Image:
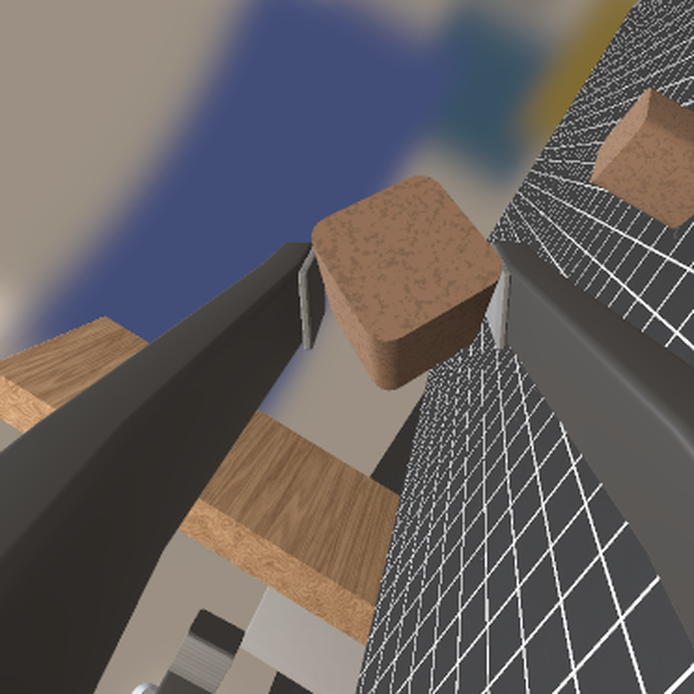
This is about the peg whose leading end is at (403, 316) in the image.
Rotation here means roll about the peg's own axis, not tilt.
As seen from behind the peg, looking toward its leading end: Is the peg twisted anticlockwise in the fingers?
Yes
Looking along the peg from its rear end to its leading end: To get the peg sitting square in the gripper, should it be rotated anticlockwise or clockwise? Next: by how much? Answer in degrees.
31.8° clockwise
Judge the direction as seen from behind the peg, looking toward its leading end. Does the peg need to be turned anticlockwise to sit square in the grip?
No
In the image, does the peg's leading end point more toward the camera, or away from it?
Away
